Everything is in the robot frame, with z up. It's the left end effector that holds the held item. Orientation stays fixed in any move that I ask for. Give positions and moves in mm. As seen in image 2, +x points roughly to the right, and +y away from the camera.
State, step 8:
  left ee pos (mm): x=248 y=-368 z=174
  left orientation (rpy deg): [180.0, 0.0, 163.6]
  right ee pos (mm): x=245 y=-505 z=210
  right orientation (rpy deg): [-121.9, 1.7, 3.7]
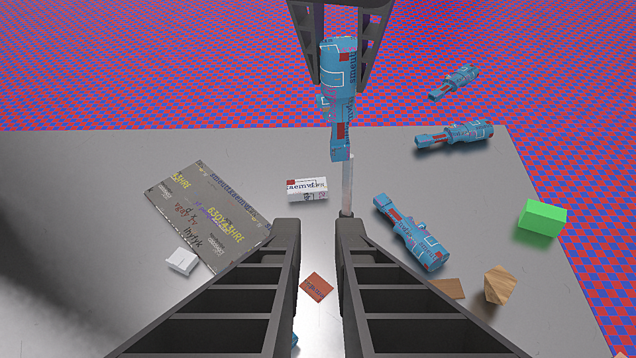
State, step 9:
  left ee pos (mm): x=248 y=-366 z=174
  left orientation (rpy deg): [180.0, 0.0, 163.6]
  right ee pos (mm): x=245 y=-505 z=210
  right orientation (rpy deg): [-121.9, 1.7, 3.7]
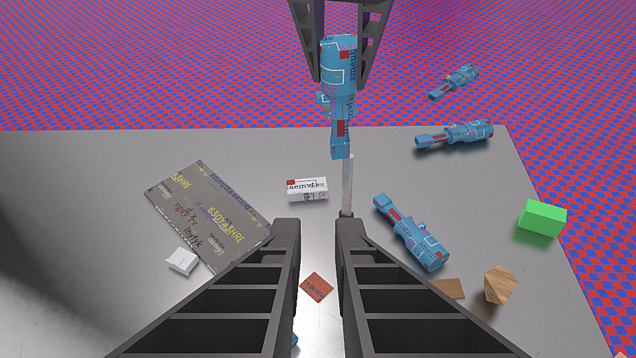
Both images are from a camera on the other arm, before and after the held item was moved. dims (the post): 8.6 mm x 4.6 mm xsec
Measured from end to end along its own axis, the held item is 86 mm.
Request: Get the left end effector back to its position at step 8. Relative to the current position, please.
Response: x=0 y=-2 z=0
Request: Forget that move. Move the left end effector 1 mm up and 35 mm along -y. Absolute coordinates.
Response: x=248 y=-401 z=175
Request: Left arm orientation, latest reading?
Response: [180.0, 0.0, 163.6]
